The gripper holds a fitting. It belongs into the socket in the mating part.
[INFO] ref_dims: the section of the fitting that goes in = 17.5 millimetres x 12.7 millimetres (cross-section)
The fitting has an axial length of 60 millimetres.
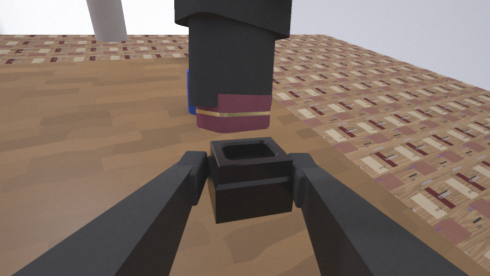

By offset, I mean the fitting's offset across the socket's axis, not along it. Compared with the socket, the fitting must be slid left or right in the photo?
Right

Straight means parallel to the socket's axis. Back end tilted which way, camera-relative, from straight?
Away from the camera.

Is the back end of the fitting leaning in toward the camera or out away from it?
away

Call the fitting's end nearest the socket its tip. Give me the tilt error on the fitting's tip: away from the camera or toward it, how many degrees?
Toward the camera, 11°

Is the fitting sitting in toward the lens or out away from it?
in

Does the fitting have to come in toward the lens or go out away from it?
out
